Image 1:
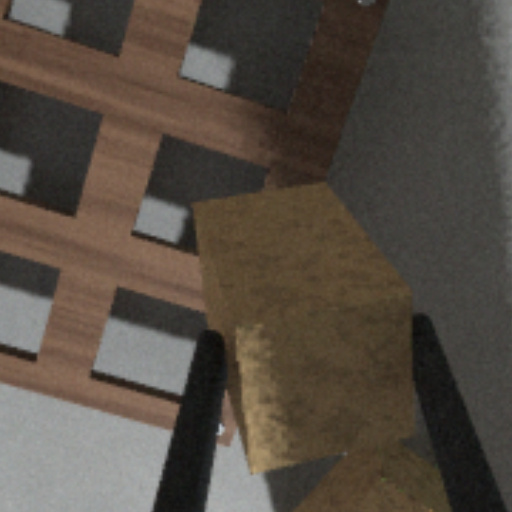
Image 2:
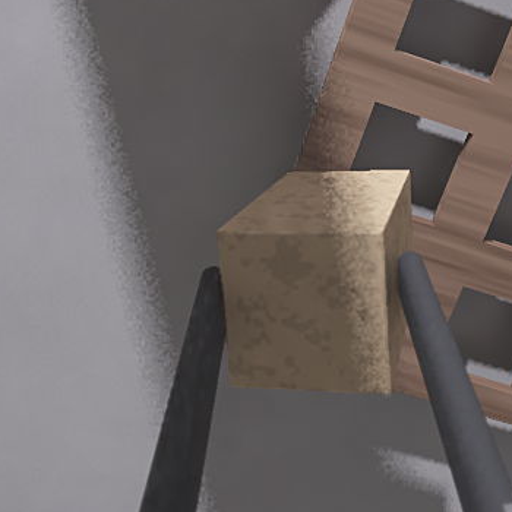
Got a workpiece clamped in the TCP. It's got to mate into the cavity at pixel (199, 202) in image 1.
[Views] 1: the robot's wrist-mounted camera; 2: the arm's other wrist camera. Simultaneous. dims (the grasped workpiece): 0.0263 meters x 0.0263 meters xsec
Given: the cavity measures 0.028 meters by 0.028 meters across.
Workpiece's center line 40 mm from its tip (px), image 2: [312, 297]
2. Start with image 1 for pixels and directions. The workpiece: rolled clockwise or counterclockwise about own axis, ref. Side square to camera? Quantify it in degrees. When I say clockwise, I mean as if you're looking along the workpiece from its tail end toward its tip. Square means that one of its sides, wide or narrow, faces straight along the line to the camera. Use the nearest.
Clockwise, 19°
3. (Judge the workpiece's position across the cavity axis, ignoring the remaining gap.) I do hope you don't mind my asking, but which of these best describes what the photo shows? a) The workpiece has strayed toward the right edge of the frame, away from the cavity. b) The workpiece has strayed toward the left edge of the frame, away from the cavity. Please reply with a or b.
a
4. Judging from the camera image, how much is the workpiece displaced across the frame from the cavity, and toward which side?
17 mm toward the right
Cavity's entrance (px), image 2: [405, 165]
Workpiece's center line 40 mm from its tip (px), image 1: [318, 360]
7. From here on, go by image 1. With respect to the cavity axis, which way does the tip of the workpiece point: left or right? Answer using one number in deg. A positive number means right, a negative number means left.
-15
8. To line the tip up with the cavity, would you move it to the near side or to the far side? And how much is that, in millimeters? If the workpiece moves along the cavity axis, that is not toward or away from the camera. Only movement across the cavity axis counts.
Far side, 6 mm
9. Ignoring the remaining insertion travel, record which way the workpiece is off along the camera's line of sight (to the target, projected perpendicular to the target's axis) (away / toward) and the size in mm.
Toward, 6 mm
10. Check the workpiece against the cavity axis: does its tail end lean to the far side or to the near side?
Far side
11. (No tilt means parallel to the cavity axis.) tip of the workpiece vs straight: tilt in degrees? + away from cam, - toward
-2°
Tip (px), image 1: [264, 251]
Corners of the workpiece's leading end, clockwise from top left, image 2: [288, 171], [409, 169], [415, 289], [296, 287]
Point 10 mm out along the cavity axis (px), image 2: [411, 177]
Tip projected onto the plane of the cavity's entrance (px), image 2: [339, 172]
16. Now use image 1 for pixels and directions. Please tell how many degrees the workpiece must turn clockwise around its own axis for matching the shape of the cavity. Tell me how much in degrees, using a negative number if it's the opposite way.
+23
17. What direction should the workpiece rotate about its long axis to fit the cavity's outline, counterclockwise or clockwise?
Clockwise
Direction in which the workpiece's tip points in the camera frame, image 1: [-0.26, -0.36, 0.89]
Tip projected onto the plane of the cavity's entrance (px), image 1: [270, 195]
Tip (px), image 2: [351, 230]
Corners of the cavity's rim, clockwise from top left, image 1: [160, 132], [269, 168], [235, 268], [130, 235]
